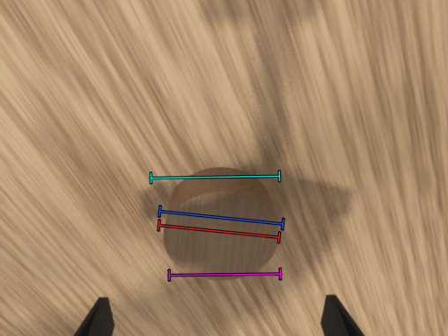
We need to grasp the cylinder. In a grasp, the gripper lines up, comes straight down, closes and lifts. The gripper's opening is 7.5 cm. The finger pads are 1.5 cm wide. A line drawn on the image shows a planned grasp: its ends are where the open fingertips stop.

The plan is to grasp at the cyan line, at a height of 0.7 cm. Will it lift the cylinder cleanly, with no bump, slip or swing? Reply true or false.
false
